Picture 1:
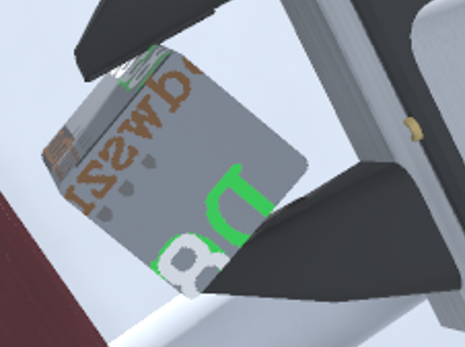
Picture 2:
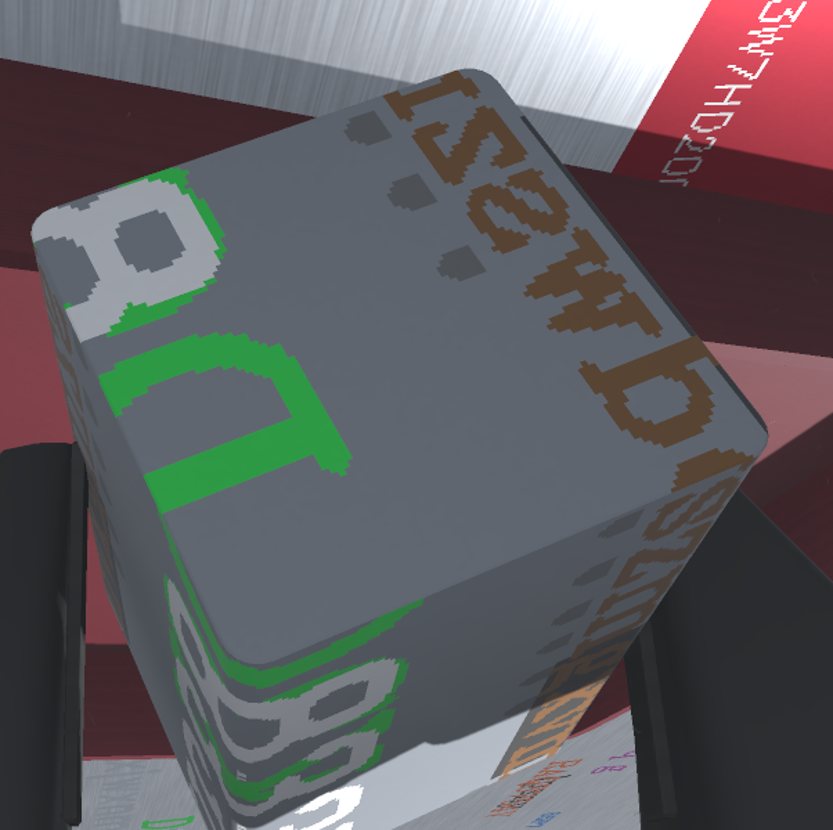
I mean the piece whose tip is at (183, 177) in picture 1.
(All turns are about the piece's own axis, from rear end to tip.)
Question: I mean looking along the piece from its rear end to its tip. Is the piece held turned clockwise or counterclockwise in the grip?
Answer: Clockwise

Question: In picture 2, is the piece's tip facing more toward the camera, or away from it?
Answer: Toward

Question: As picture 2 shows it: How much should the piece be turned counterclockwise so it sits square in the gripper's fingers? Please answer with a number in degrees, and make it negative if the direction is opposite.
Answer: -23

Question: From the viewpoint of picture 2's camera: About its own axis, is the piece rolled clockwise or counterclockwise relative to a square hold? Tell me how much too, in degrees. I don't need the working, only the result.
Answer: 23° counterclockwise
